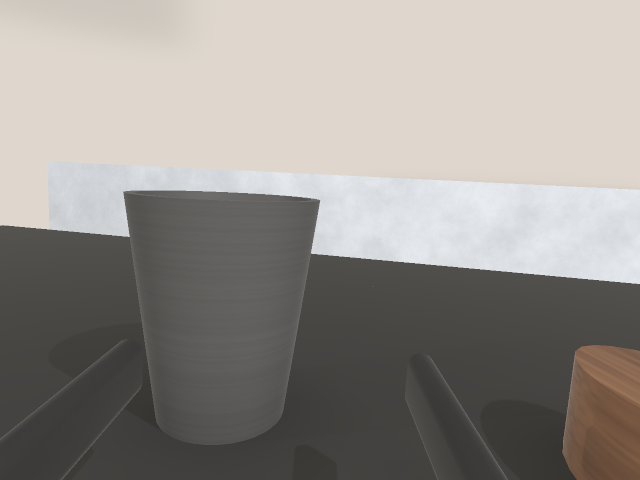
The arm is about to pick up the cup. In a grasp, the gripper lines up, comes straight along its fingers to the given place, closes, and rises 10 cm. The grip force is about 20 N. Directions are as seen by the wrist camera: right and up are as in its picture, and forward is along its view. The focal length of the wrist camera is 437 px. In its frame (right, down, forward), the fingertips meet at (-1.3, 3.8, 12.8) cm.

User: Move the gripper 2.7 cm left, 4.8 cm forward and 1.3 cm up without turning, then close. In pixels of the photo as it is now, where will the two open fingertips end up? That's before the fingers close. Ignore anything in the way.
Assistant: (124, 298) and (313, 307)

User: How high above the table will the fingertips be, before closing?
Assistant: 4.8 cm

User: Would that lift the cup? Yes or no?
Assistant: Yes

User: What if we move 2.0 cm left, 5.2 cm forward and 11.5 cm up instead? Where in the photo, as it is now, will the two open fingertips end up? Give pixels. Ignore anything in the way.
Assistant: (146, 48) and (331, 58)

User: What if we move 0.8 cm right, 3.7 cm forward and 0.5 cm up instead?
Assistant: (204, 321) and (405, 331)
